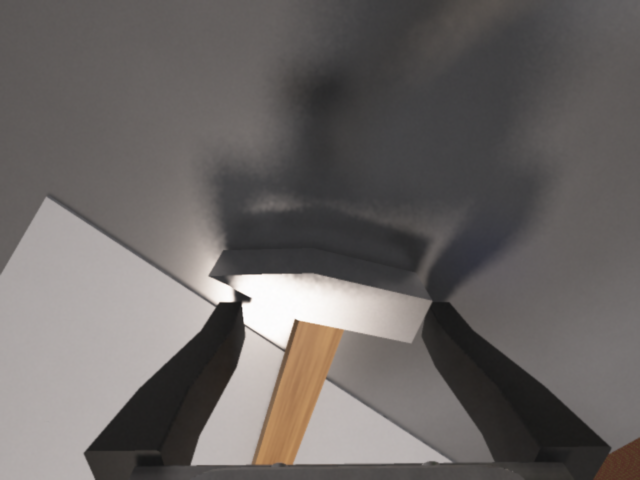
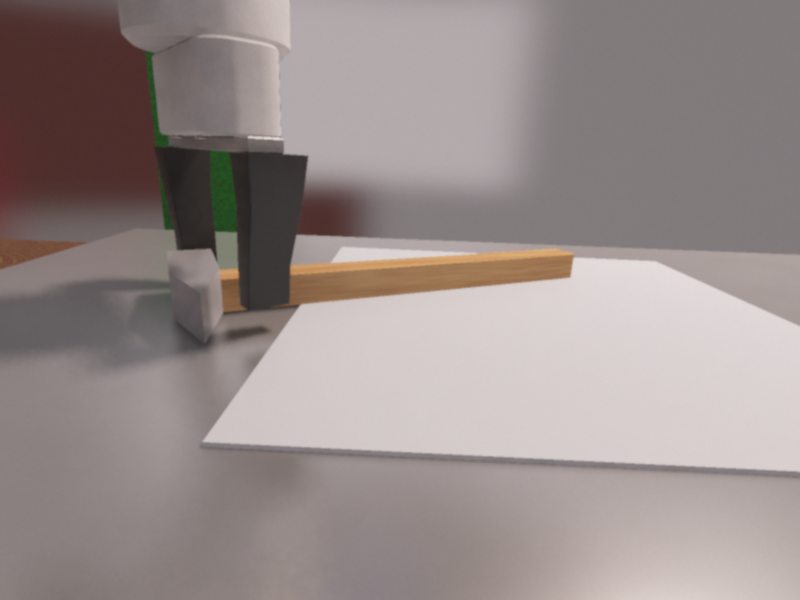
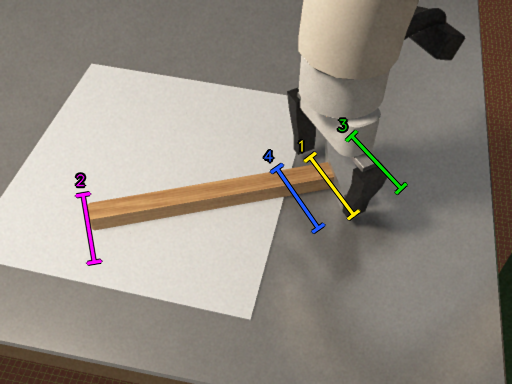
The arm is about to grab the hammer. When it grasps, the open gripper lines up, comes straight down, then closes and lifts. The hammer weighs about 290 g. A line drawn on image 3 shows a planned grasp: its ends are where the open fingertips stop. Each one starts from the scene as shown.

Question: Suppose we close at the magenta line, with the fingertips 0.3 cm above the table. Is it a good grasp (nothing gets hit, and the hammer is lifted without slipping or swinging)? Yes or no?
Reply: No

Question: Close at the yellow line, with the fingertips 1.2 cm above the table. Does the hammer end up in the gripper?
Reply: Yes

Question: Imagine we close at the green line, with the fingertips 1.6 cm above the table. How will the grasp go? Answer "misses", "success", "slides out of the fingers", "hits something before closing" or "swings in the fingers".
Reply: misses
